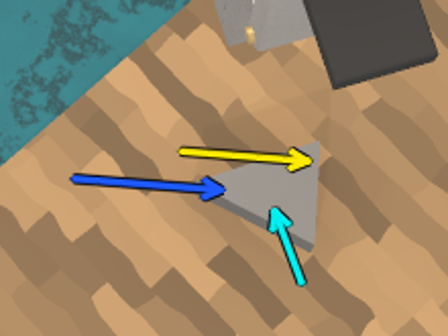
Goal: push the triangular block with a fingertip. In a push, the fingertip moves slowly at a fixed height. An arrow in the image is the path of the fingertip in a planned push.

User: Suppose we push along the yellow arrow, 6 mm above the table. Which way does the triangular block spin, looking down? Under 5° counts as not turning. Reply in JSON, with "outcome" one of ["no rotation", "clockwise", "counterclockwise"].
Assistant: {"outcome": "clockwise"}
